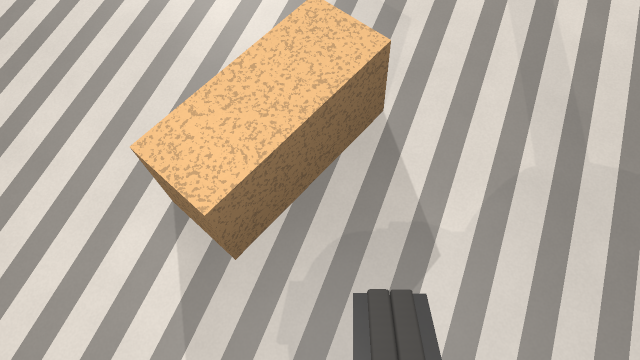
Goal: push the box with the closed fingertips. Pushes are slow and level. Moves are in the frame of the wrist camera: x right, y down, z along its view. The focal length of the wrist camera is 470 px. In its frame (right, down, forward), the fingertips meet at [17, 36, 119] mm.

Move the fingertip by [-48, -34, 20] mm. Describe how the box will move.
It slides, and turns clockwise by about 30° (seen from above).

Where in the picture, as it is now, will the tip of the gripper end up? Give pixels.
[217, 186]
